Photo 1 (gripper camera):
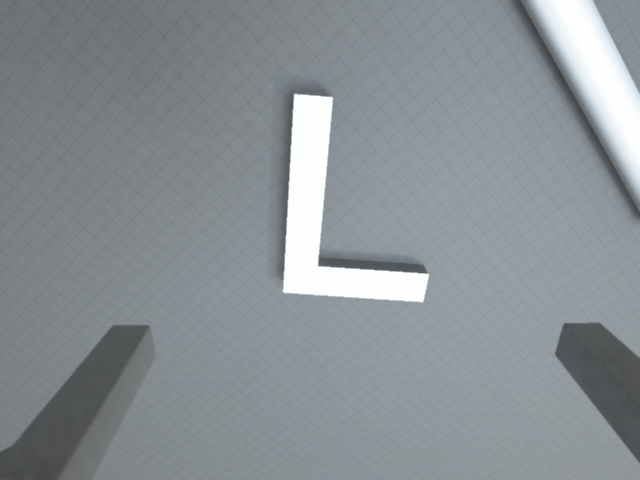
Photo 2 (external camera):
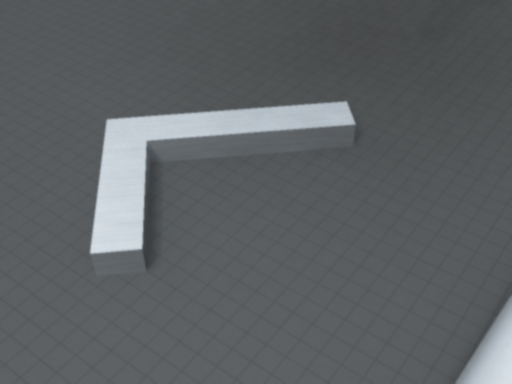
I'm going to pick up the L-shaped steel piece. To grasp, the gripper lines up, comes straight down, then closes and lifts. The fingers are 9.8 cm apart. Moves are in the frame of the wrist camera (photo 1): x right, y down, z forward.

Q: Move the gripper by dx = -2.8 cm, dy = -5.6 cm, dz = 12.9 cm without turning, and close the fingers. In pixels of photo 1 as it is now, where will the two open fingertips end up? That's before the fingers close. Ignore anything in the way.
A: [195, 181] and [375, 181]

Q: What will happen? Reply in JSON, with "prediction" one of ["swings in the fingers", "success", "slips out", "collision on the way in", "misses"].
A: {"prediction": "success"}

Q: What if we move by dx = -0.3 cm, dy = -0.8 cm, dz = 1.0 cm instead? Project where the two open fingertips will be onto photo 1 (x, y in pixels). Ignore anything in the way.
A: [155, 303] and [526, 302]

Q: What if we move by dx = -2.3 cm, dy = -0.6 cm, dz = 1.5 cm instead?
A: [93, 308] and [446, 306]

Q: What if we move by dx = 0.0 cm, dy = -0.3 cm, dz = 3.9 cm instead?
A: [199, 303] and [493, 302]

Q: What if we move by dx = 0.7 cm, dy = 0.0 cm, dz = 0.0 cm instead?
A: [181, 341] and [586, 339]

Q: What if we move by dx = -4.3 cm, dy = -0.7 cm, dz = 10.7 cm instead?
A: [150, 275] and [349, 275]

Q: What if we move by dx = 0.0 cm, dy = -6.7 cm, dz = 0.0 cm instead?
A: [153, 62] and [558, 62]

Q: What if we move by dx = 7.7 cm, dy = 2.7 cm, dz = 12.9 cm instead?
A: [388, 334] and [567, 333]
